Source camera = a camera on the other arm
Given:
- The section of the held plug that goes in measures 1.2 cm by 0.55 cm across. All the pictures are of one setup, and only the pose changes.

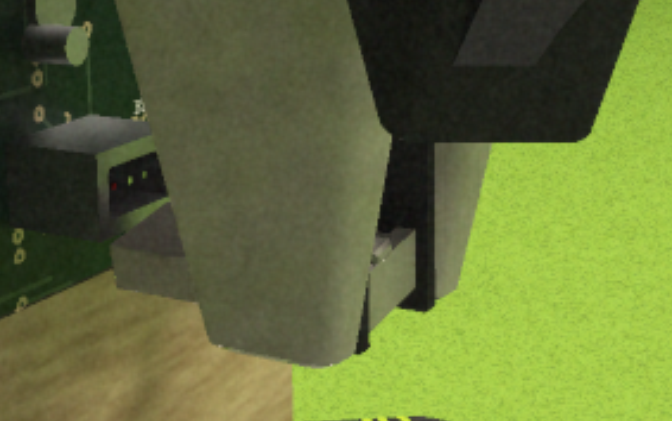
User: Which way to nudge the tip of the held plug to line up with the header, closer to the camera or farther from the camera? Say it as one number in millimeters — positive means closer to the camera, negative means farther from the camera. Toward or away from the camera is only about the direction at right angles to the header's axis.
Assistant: -2.0

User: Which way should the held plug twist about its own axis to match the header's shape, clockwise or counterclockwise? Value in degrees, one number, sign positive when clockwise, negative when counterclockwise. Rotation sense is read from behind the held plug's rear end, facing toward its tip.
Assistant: +10.2

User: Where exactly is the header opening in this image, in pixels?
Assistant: (140, 181)

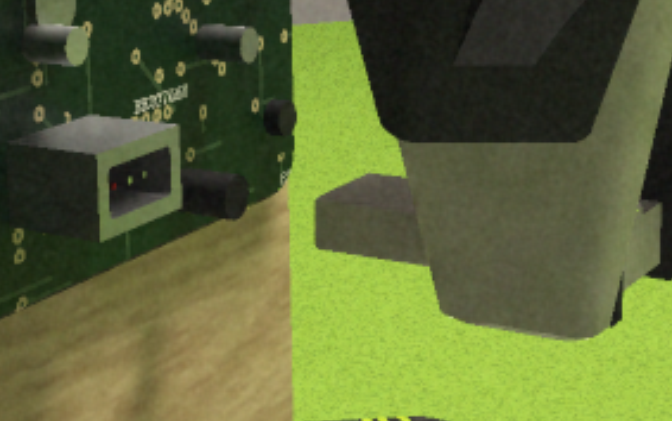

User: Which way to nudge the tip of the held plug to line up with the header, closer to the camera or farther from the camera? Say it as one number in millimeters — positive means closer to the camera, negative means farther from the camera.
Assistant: 0.0

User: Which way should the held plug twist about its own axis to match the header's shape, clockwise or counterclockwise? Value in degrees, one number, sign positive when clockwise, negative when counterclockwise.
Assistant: 0.0

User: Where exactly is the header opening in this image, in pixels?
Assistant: (140, 181)

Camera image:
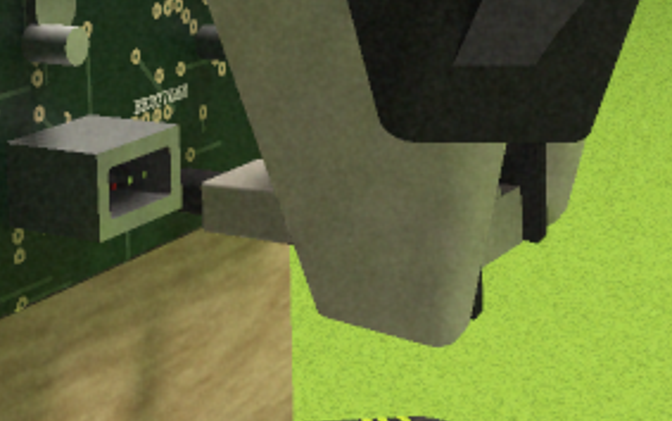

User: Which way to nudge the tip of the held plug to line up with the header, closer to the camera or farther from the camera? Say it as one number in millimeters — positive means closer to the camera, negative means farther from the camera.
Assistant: -0.1

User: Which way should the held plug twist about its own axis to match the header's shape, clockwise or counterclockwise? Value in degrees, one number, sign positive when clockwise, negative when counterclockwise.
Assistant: 0.0

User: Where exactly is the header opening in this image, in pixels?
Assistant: (140, 181)

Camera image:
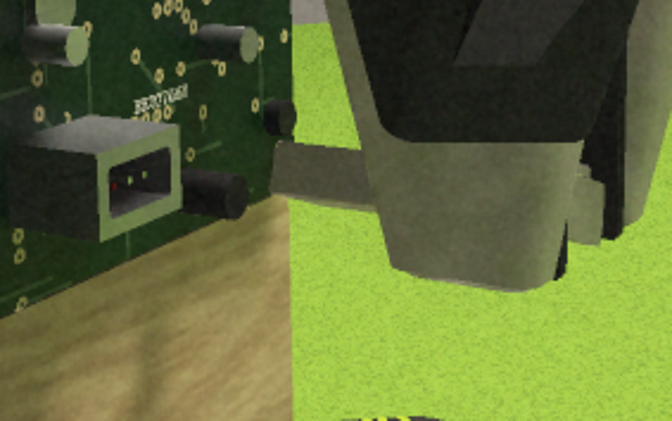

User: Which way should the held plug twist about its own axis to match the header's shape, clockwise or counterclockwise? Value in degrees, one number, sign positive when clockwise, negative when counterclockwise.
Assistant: -20.3

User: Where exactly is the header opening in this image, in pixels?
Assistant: (140, 181)

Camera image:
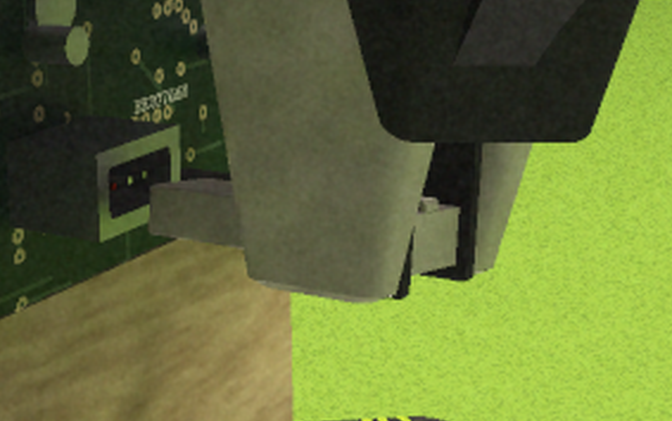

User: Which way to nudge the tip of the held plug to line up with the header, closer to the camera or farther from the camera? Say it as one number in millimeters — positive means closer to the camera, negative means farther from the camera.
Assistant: +0.3

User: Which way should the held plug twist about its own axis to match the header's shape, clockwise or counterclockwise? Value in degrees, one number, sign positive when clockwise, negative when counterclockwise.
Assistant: -9.3

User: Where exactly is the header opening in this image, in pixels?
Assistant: (140, 181)

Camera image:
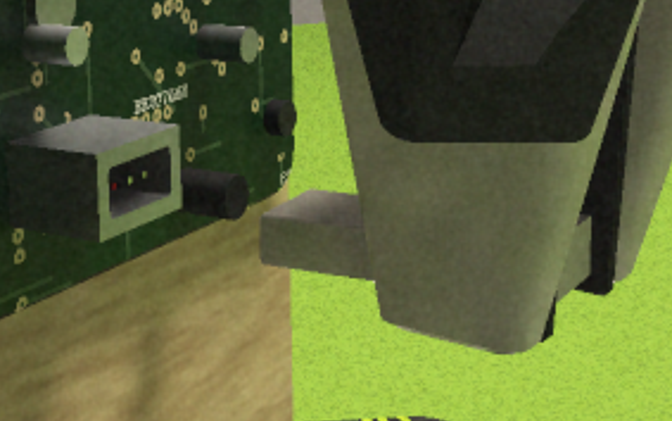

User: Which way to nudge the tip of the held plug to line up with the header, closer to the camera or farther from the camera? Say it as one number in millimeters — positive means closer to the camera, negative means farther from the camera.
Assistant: +0.8

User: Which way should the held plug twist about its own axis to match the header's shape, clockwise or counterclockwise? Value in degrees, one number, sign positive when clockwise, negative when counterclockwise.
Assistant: 0.0

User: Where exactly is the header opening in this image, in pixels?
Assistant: (140, 181)

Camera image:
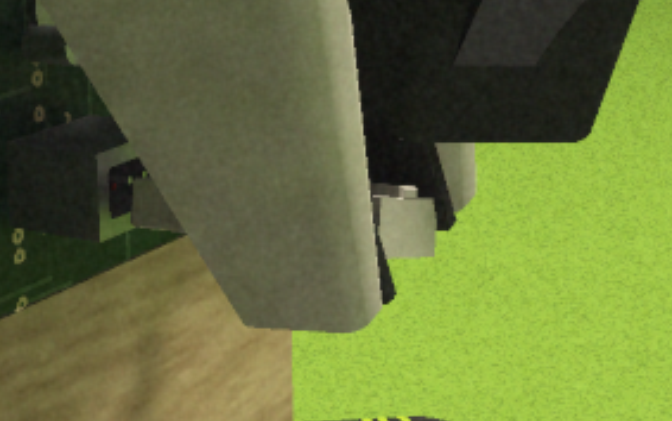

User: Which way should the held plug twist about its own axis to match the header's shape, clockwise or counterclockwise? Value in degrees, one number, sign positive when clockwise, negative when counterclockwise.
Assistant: -14.0

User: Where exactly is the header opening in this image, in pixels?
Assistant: (140, 181)

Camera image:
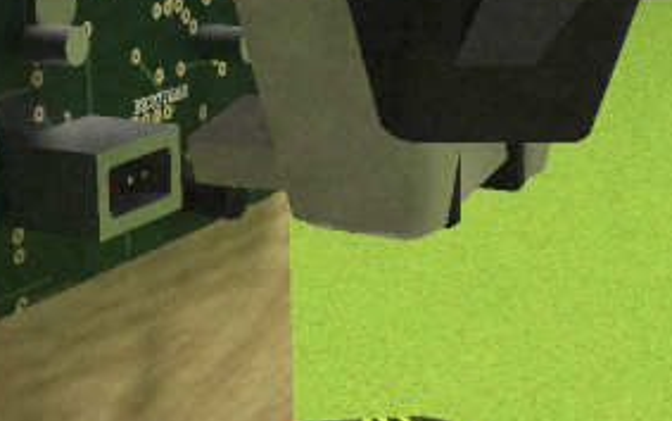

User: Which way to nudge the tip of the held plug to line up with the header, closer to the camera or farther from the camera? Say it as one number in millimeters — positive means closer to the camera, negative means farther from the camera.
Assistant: -0.6

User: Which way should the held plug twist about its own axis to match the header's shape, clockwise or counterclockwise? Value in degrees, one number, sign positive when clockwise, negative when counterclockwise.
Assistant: +13.0

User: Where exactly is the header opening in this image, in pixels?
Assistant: (140, 181)
